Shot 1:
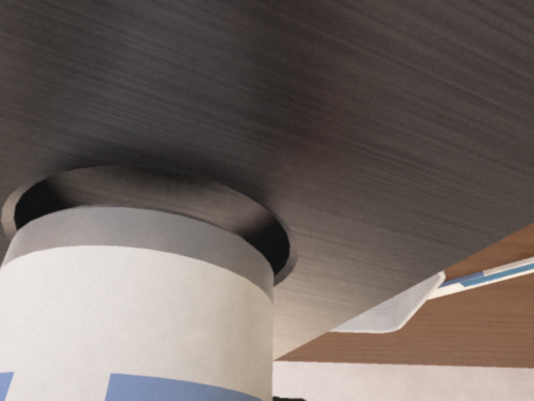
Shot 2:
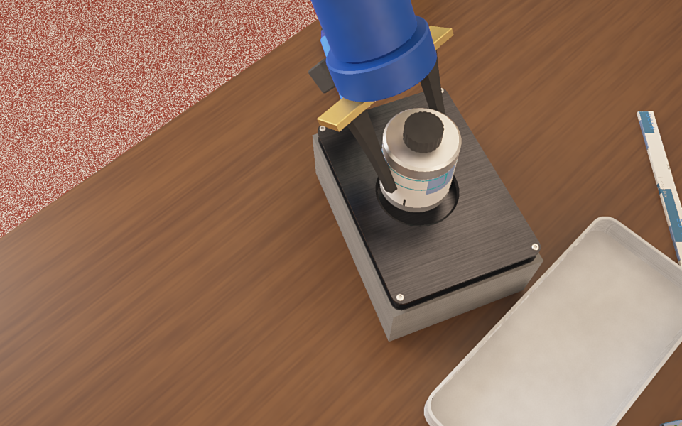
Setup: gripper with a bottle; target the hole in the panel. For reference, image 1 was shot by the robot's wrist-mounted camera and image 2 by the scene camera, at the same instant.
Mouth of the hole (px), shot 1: (158, 253)
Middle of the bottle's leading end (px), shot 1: (150, 268)
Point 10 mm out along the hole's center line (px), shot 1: (151, 291)
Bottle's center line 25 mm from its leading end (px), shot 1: (128, 383)
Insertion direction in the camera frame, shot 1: [0.02, -0.82, 0.57]
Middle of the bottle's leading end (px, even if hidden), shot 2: (414, 183)
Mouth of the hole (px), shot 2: (417, 189)
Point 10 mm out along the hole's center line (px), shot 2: (418, 183)
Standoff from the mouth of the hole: 5.8 mm
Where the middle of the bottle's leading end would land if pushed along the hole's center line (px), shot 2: (413, 186)
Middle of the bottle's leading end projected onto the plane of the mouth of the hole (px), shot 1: (155, 246)
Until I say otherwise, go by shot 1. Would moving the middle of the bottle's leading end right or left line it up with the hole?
Right
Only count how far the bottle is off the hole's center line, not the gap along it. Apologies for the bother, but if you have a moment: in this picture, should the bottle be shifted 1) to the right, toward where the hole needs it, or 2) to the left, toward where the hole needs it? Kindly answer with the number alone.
1
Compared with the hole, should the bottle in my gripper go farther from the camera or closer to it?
It should go farther from the camera.
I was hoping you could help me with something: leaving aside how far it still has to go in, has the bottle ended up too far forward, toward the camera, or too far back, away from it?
forward
